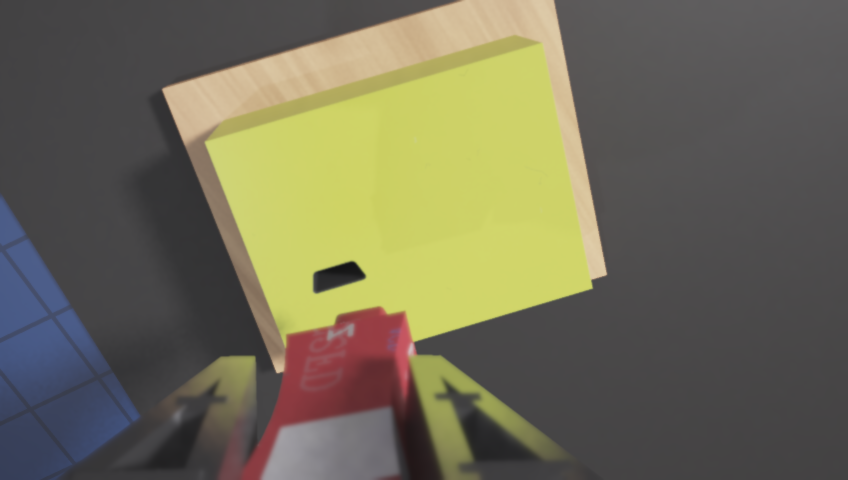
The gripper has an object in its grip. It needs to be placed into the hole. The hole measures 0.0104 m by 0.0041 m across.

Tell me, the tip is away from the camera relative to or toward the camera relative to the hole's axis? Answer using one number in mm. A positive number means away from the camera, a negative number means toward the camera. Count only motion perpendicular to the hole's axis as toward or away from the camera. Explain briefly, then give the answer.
Tip at (362,319), hole at (337,276)
Gap along the axis ≈ 22.3 mm
Pushed straight in, it lands at (358,269)
Its miss has a component of 6.6 px toward the camera
Scale that way ≈ 4.73 px/mm
Offset = 6.6 / 4.73 = 1.4 mm
Final answer: -1.4
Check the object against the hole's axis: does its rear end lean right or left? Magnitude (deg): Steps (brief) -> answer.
Tip at (362,319)
30 mm back along its center line: (344,421)
If it were straight, that would be at (369,424)
The difference has a component of 24.6 px left
At about 7.96 px/mm, that's 24.6 / 7.96 = 3.1 mm
Its rear end leans asin(3.1 / 30) = 6° that way, so its tip points right
Final answer: Left, 6°
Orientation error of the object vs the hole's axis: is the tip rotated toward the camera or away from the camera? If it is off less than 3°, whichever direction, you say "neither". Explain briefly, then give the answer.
Tip at (362,319)
30 mm back along its center line: (344,421)
If it were straight, that would be at (369,424)
The difference has a component of 3.5 px toward the camera
At about 6.75 px/mm, that's 3.5 / 6.75 = 0.5 mm
Its rear end leans asin(0.5 / 30) = 1° that way, so its tip points away from the camera
Final answer: neither
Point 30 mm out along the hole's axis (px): (336,350)
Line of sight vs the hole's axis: 23°
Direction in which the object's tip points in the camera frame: [-0.01, -0.32, 0.95]
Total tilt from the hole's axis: 6°
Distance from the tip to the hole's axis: 4.5 mm
